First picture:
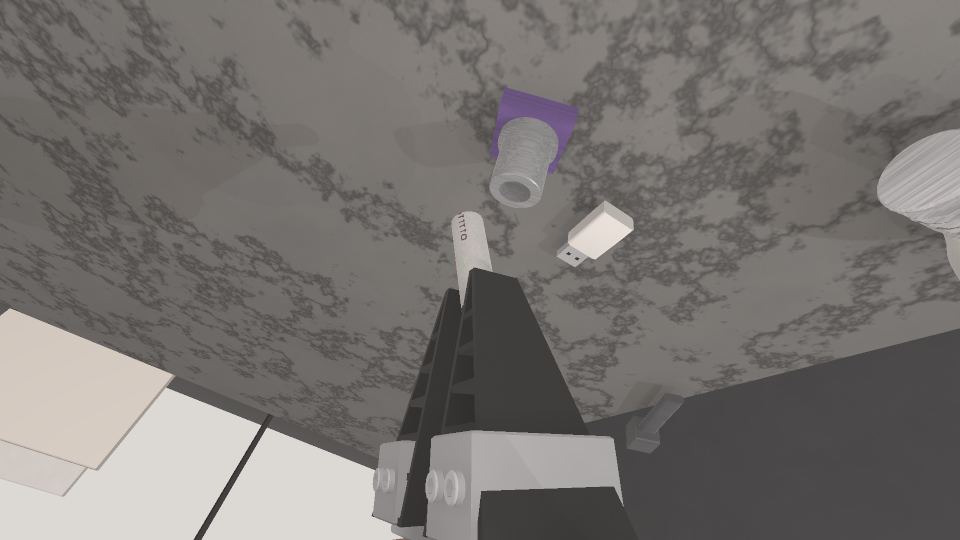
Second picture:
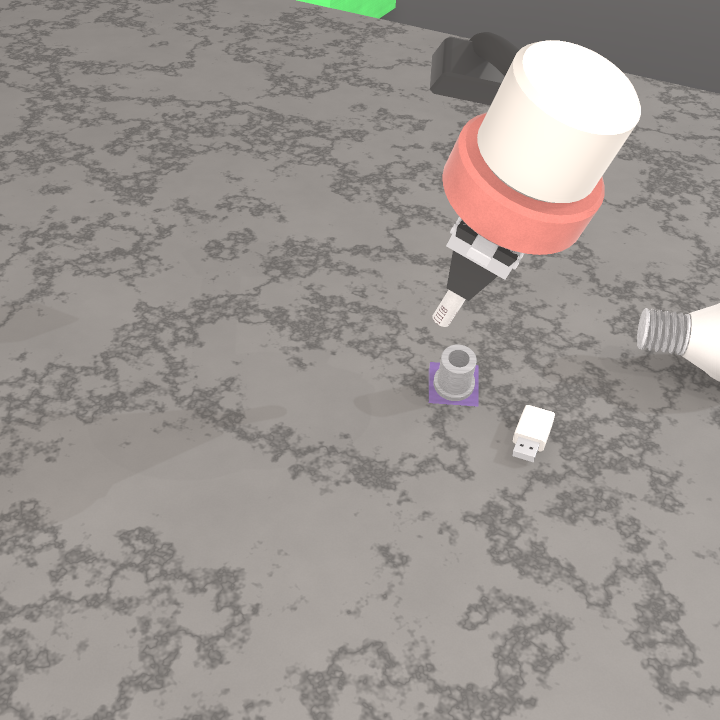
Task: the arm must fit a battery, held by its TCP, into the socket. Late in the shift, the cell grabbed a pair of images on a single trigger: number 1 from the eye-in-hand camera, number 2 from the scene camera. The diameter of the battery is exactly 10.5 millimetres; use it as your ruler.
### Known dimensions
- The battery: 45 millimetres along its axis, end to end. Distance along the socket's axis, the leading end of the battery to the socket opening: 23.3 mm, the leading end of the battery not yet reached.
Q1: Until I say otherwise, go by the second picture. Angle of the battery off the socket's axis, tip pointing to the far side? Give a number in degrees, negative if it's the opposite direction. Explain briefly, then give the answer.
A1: Tip at (440, 320)
10 mm back along its center line: (448, 307)
If it were straight, that would be at (442, 309)
The difference has a component of 3.8 px to the far side
At about 1.45 px/mm, that's 3.8 / 1.45 = 2.6 mm
Its tail end leans asin(2.6 / 10) = 15° that way, so its tip points to the near side
Answer: -15
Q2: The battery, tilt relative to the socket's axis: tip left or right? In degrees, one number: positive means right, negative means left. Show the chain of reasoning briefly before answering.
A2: Tip at (440, 320)
10 mm back along its center line: (448, 307)
If it were straight, that would be at (442, 309)
The difference has a component of 5.9 px right
At about 1.85 px/mm, that's 5.9 / 1.85 = 3.2 mm
Its tail end leans asin(3.2 / 10) = 19° that way, so its tip points left
Answer: -19
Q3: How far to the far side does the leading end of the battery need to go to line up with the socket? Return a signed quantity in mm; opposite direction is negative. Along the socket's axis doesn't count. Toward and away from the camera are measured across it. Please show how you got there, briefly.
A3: The second picture: tip at (440, 320), socket at (459, 358)
The first picture: tip at (467, 222), socket at (514, 192)
Let g be the gap along the axis, d the offset away from the second picture's camera, and s the offset to the right in the second picture
s ≈ -13.8 mm
In the second picture it looks 18.5 mm out along the axis: 0.58 g + 0.81 d + 0.02 s = 18.5
In the first picture it looks 13.2 mm out along the axis: 0.79 g - 0.6 d + 0.1 s = 13.2
Solving: g = 23.4 mm, d = 6.5 mm
Answer: -6.5
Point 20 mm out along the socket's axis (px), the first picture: (502, 236)
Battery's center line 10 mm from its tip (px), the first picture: (470, 245)
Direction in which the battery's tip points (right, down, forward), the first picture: [-0.13, -0.80, 0.59]
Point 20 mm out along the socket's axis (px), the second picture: (463, 337)
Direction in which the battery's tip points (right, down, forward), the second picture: [-0.39, 0.67, 0.63]
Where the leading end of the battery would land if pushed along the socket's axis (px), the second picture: (436, 345)
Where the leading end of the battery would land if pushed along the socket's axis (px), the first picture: (484, 168)
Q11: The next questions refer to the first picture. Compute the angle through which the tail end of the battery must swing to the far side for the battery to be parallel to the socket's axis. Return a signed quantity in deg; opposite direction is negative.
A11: 14
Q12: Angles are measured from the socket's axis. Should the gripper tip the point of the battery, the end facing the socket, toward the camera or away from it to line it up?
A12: Toward the camera
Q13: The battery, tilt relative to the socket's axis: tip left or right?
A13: Left
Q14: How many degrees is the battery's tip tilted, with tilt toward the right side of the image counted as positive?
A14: -20°
